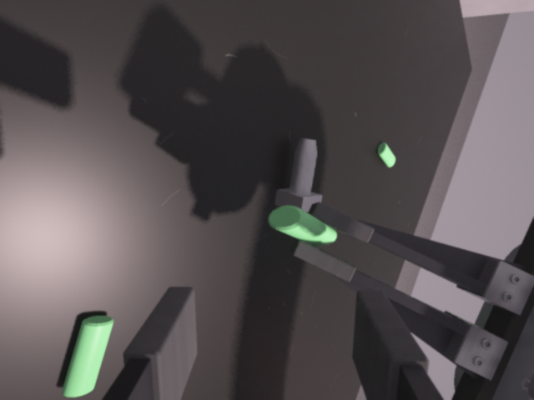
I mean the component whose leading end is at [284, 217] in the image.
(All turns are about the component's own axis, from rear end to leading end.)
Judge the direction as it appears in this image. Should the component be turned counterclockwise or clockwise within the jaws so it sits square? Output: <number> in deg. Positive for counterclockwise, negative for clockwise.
-27

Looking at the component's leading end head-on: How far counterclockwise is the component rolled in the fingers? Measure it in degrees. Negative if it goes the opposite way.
+27

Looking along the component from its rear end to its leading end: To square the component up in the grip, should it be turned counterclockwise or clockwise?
counterclockwise

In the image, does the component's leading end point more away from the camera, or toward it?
toward
